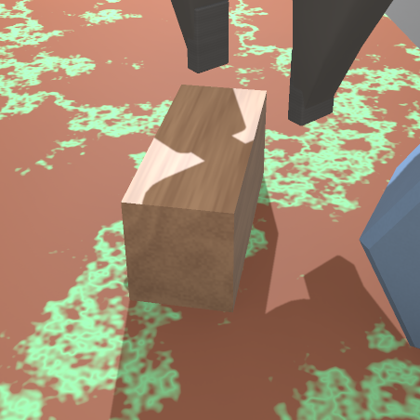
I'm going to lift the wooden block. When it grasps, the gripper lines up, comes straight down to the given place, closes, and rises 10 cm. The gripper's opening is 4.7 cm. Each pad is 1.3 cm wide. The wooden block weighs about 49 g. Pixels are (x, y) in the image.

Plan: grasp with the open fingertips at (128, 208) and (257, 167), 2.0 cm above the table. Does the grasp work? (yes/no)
no
